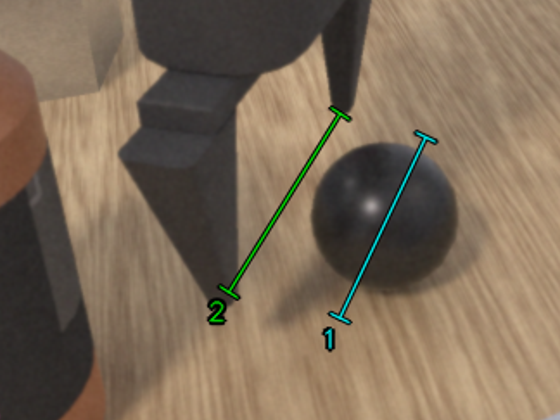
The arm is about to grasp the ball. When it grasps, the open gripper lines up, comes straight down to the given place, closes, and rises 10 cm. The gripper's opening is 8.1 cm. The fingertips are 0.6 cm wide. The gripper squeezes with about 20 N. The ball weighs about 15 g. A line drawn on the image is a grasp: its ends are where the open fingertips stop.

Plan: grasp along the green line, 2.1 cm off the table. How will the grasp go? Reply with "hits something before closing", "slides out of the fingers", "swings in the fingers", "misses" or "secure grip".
misses
